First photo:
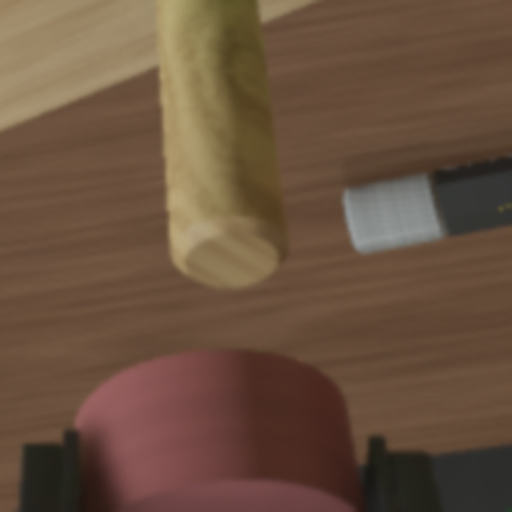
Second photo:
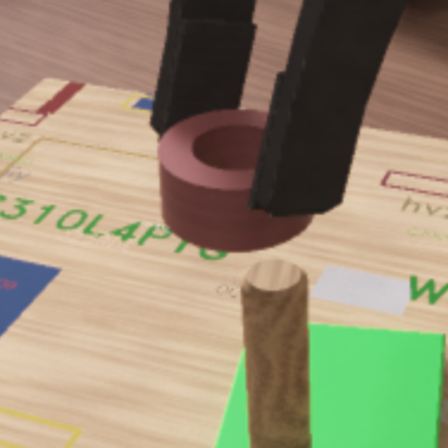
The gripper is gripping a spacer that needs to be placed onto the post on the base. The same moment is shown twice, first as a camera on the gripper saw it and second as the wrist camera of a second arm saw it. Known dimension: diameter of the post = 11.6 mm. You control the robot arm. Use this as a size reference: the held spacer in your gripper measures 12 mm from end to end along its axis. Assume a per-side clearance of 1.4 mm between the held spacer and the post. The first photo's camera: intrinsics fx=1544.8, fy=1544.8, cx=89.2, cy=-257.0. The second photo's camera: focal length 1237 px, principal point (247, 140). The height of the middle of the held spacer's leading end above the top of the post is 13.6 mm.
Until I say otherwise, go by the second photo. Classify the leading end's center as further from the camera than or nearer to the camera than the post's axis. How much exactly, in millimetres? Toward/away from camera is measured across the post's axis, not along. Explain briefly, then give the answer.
The second photo: leading end at (238, 209), post at (273, 274)
The first photo: leading end at (211, 420), post at (231, 261)
Let g be the gap along the axis, d the offset away from the second photo's camera, and s the offset to the right in the second photo
s ≈ -5.4 mm
In the second photo it looks 10.9 mm out along the axis: 0.82 g + 0.58 d + 0.01 s = 10.9
In the first photo it looks 13.9 mm out along the axis: 0.85 g - 0.35 d - 0.41 s = 13.9
Solving: g = 13.6 mm, d = -0.3 mm
Final answer: 0.3 mm nearer
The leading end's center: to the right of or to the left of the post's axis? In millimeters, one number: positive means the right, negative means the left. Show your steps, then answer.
Leading end at (238, 209), post at (273, 274)
Gap along the axis ≈ 13.6 mm
Pushed straight on, it lands at (242, 277)
Its miss has a component of 31.9 px to the left
Scale that way ≈ 5.87 px/mm
Offset = 31.9 / 5.87 = 5.4 mm
Final answer: -5.4
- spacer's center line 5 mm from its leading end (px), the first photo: (216, 473)
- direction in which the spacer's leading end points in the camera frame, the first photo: [-0.04, -0.62, 0.78]
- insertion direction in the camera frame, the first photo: [-0.01, -0.63, 0.78]
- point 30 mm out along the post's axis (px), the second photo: (267, 119)
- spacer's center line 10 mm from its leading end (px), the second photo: (237, 157)
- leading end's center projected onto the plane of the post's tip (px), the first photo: (201, 288)
